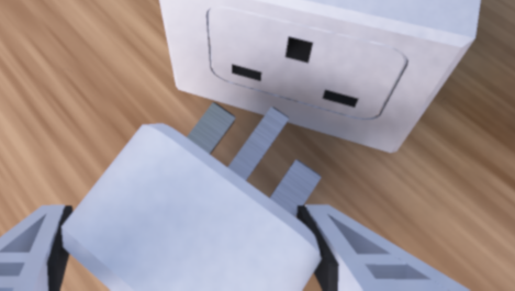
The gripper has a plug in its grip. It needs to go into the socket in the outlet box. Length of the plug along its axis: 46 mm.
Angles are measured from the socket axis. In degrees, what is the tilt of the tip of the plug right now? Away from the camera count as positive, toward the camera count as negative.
-2°

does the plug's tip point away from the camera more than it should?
no

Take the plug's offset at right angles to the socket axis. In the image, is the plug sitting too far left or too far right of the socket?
Left

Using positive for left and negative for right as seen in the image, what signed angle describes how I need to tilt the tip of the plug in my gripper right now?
17°

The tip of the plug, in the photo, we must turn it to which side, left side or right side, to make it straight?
left

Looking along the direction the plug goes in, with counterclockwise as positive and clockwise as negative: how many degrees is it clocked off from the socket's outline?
-8°

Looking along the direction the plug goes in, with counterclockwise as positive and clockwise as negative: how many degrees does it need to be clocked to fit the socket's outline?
8°
